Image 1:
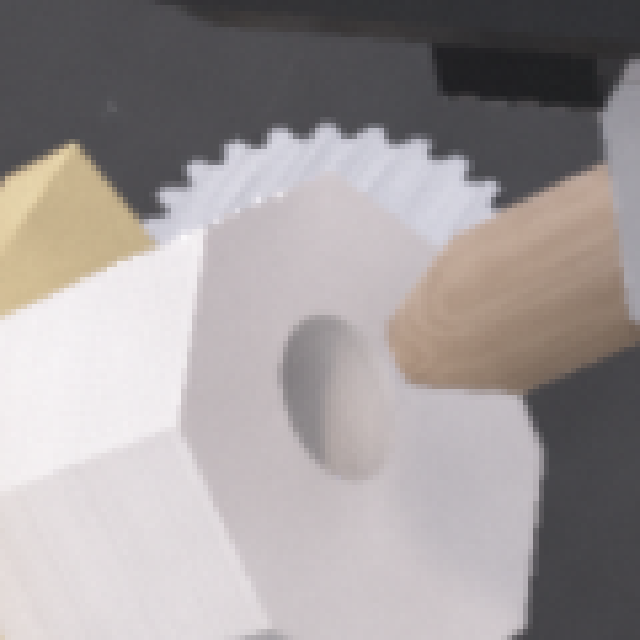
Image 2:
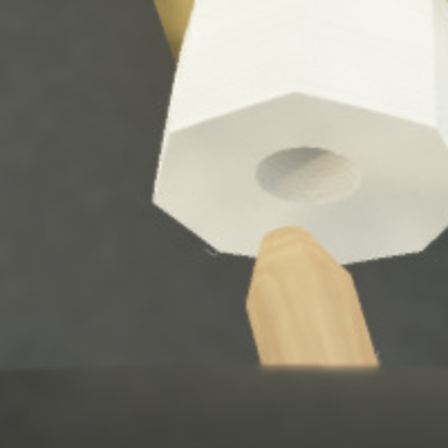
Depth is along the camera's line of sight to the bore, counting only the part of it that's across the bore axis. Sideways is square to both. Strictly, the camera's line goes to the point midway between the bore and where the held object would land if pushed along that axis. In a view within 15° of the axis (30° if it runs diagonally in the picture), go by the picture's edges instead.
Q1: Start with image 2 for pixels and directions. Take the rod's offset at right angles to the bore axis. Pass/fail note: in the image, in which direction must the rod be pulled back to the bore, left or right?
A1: Right
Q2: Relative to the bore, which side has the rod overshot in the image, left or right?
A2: Left
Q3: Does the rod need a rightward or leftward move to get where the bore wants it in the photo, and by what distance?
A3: Rightward, 3.1 mm
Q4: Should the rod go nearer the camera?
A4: No
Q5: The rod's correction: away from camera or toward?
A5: Away from the camera.
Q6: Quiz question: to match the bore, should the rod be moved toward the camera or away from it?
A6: Away from it
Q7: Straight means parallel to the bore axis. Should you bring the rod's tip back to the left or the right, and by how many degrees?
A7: The right, 18°
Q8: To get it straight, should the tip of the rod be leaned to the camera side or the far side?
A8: Lean it 3° to the far side.
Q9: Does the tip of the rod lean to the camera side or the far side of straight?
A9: It leans to the camera side, by 3°.
